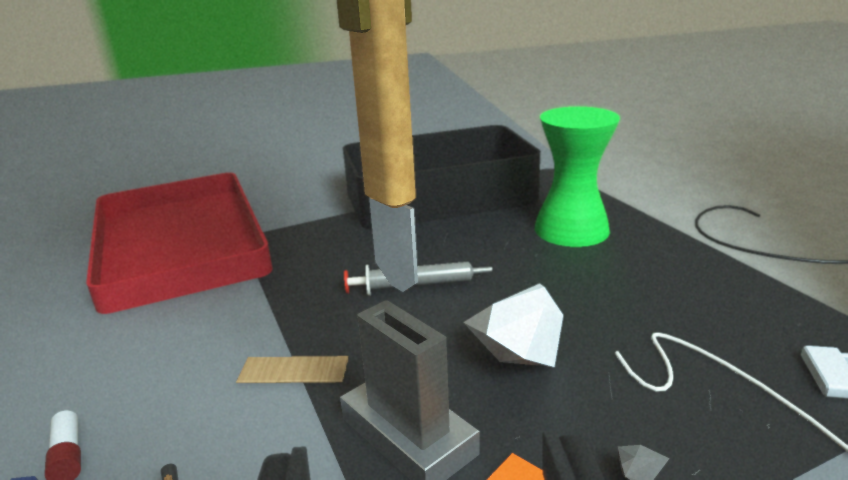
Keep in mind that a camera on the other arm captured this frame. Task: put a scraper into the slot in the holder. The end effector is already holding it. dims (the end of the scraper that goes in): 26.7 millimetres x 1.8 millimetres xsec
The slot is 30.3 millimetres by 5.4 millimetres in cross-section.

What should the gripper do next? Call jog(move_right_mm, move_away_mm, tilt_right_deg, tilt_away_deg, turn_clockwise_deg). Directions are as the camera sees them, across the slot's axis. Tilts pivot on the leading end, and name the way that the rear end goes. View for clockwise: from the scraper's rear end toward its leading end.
jog(0.0, 0.0, 0, 0, 0)

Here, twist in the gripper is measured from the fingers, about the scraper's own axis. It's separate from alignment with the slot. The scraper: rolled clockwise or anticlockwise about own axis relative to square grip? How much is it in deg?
0.0 degrees

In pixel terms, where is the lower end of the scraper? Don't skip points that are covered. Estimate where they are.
(397, 287)

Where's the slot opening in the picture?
(400, 325)

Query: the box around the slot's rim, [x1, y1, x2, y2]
[374, 309, 427, 343]

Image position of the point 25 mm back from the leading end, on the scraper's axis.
(393, 236)

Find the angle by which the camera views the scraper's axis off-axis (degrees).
58.5

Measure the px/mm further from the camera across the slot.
1.3

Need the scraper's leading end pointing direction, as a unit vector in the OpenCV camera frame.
[0.05, 0.89, 0.46]

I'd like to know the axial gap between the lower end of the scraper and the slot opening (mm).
19.7

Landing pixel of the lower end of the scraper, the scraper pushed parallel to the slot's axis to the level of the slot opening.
(400, 325)
